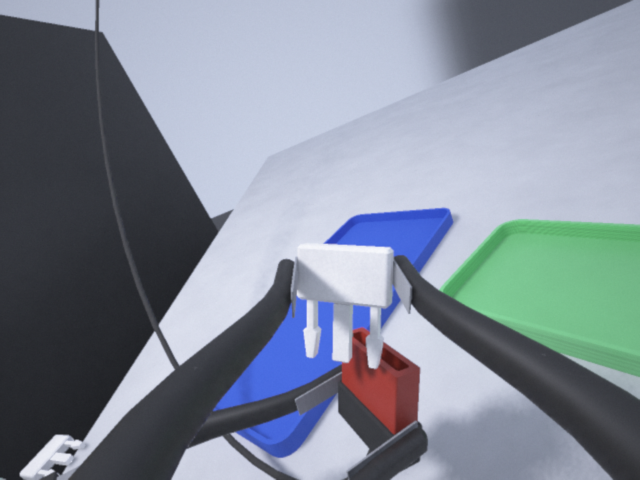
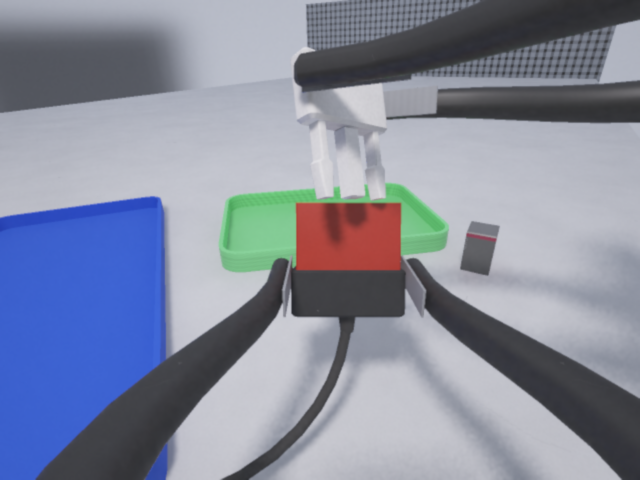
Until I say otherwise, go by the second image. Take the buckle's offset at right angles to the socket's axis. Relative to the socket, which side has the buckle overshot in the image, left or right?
Right
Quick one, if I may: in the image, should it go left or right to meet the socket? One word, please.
left
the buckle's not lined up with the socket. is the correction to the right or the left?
to the left
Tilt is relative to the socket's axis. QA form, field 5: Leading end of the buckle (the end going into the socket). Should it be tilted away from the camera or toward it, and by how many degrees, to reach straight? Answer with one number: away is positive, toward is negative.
5°
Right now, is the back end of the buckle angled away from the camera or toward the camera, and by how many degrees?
Away from the camera, 5 degrees
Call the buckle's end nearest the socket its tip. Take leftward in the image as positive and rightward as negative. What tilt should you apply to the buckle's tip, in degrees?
7°
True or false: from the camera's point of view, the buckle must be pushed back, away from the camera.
True
